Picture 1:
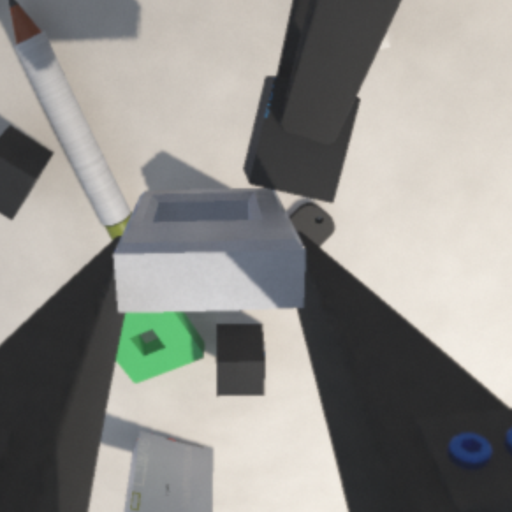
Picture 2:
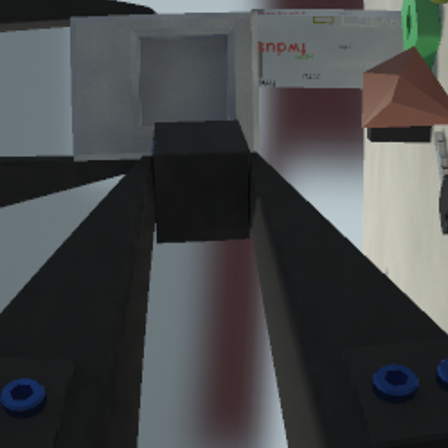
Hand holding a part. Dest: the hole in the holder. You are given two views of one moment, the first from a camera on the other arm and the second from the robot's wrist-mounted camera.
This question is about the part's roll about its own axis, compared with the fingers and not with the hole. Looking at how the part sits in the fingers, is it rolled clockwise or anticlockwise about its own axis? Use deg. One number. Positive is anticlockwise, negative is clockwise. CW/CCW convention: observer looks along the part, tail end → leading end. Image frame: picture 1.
0
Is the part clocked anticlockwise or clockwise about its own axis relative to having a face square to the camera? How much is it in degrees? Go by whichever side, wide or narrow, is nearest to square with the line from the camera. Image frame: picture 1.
Anticlockwise, 10 deg
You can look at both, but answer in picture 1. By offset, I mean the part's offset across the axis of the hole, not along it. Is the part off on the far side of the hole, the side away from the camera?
Yes
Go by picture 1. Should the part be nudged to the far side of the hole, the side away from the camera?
No
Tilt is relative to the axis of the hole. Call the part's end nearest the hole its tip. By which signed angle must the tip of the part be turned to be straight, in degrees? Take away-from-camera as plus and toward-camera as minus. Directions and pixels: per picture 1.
+3°
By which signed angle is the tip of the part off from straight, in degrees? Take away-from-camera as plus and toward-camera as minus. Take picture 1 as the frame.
-3°
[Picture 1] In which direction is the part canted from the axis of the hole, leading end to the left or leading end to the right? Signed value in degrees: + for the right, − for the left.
-14
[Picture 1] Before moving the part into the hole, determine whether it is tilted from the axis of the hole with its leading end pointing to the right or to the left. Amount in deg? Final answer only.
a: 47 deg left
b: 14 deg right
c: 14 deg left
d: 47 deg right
c
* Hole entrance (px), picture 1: (202, 205)
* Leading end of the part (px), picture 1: (285, 186)
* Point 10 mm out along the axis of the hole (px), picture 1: (202, 169)
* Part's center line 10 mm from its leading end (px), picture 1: (294, 151)
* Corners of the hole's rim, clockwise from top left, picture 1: (158, 195), (247, 193), (254, 217), (150, 220)
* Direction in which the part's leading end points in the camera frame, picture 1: [-0.23, 0.94, 0.25]
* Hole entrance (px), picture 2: (183, 79)
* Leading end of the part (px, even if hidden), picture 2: (197, 160)
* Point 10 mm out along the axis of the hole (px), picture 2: (182, 78)
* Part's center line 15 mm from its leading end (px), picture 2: (199, 179)
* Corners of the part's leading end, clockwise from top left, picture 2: (156, 123), (236, 121), (236, 194), (160, 197)
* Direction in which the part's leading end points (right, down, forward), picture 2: [-0.12, -0.31, 0.94]
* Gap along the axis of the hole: 4.2 mm
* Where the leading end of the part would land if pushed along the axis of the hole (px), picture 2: (197, 158)
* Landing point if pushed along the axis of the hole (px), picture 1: (285, 200)
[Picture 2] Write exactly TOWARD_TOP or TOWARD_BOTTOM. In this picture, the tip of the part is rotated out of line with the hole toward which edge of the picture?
TOWARD_TOP
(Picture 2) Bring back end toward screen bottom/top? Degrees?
Toward screen top, 14°
